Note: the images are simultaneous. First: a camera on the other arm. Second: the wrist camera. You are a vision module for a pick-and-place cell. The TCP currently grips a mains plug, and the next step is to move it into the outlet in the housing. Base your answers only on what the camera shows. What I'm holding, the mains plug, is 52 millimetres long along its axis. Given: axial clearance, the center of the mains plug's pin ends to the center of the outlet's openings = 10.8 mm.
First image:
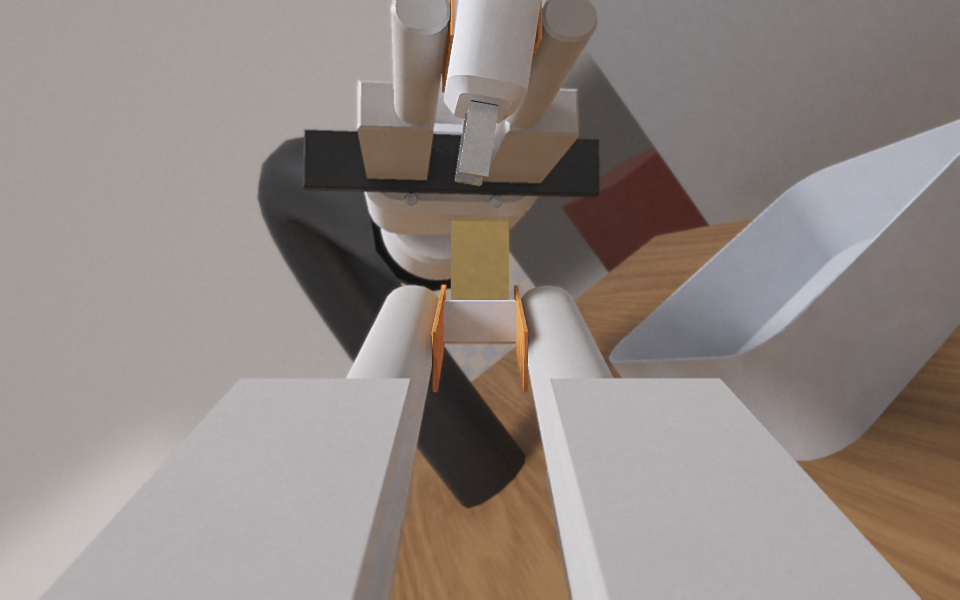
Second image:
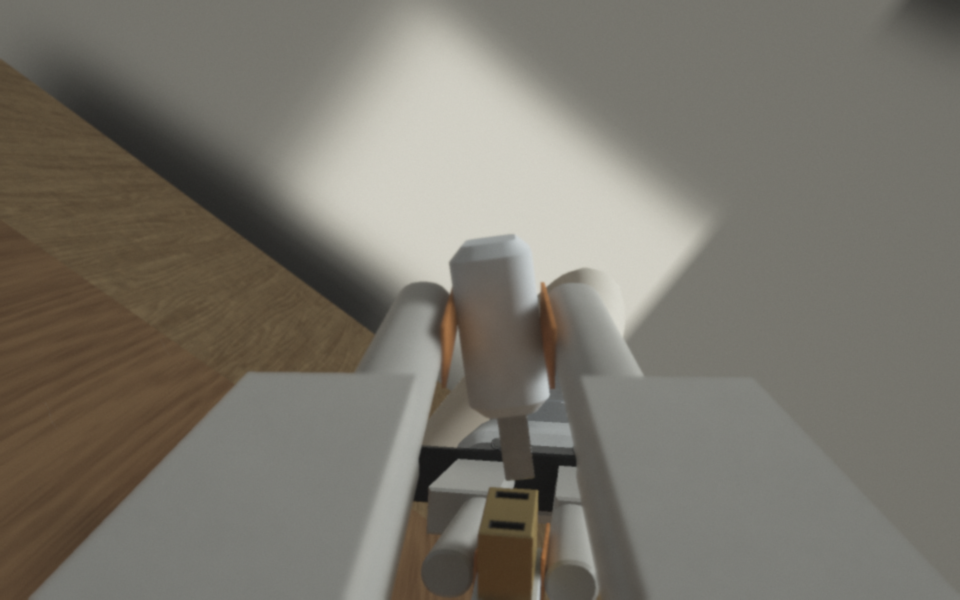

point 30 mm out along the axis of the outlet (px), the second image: x=511, y=387
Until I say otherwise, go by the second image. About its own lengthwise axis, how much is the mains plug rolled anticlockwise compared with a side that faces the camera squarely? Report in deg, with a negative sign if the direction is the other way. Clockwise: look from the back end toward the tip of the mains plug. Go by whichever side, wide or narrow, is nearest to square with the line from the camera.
-1.8
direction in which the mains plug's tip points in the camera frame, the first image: [-0.15, 0.99, 0.02]
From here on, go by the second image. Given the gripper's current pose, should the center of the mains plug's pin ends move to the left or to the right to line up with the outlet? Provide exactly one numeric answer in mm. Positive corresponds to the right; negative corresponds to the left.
-2.1
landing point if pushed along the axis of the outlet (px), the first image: x=470, y=228
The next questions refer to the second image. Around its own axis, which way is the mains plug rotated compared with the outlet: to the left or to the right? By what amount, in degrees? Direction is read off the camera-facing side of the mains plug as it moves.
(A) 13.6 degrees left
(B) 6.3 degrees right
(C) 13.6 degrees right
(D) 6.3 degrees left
B
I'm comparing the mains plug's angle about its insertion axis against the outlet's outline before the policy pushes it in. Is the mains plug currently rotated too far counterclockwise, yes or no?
Yes.
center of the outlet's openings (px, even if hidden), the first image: x=480, y=228
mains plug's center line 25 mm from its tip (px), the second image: x=505, y=360
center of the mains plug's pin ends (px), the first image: x=470, y=180
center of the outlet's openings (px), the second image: x=509, y=509
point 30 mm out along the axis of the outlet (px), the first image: x=480, y=96
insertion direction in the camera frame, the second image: [0.00, 0.97, 0.26]
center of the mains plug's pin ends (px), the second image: x=519, y=467
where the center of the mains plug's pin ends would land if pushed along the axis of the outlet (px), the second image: x=518, y=510
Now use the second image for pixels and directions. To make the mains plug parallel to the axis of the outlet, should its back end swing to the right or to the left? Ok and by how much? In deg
8.1 degrees right
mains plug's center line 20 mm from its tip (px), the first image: x=483, y=91
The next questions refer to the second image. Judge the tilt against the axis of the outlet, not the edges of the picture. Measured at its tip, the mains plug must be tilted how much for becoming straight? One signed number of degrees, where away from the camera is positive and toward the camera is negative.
+6.3°
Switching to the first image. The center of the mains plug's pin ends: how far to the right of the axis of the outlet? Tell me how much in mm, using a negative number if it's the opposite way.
-2.1
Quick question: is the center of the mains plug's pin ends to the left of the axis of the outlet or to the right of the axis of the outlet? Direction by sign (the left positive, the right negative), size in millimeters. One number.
2.1
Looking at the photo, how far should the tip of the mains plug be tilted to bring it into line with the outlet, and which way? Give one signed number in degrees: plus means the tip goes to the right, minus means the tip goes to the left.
8.6°
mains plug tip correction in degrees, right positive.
8.6
